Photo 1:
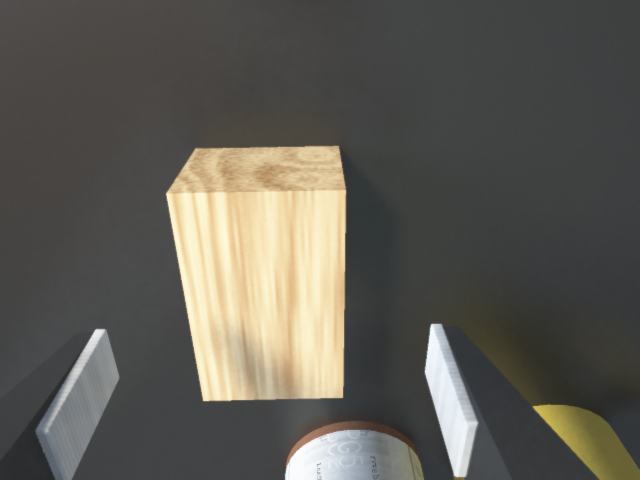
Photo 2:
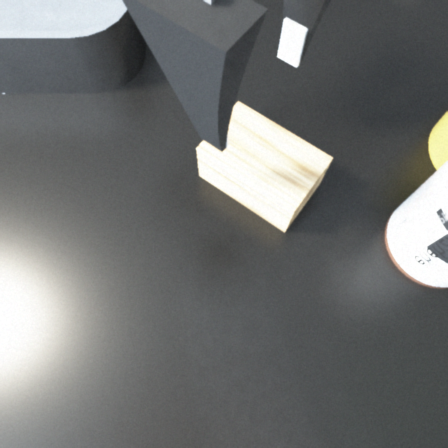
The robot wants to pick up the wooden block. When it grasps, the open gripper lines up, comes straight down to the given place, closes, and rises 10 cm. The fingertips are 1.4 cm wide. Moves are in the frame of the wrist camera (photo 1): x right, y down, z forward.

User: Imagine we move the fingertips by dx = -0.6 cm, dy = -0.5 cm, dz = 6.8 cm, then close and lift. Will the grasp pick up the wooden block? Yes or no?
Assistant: Yes
